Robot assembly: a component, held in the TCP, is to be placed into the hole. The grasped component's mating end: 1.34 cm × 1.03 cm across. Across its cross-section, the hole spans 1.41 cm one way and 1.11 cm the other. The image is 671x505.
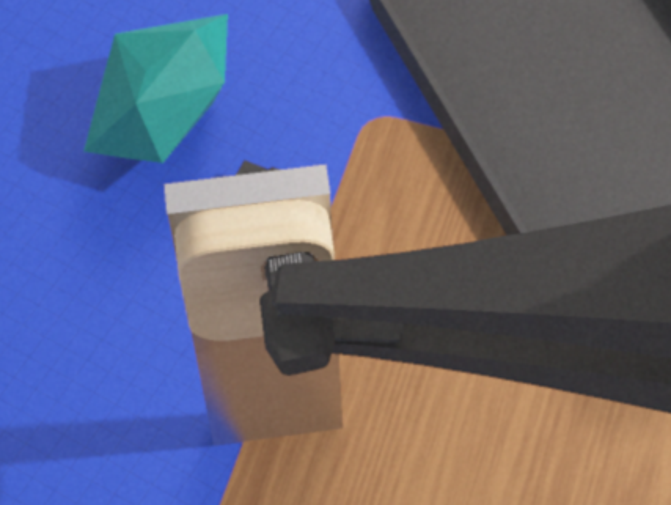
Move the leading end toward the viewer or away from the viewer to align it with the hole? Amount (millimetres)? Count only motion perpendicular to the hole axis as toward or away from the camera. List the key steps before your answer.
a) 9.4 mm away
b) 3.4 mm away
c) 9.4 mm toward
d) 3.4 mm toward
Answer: Leading end at [289, 263], hole at [289, 265]
Gap along the axis ≈ 1.3 mm
Pushed straight in, it lands at [288, 259]
Its miss has a component of 6.1 px toward the viewer
Scale that way ≈ 1.79 px/mm
Offset = 6.1 / 1.79 = 3.4 mm
=> b
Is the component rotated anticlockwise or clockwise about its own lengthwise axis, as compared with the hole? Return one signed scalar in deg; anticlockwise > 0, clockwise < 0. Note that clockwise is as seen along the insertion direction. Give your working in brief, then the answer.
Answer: Across its leading end, its midline runs from [266, 269] to [313, 258]
Matched to the hole, that would run from [265, 266] to [313, 260]
So it's rolled about 12° anticlockwise
=> 12
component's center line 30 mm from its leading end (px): [302, 361]
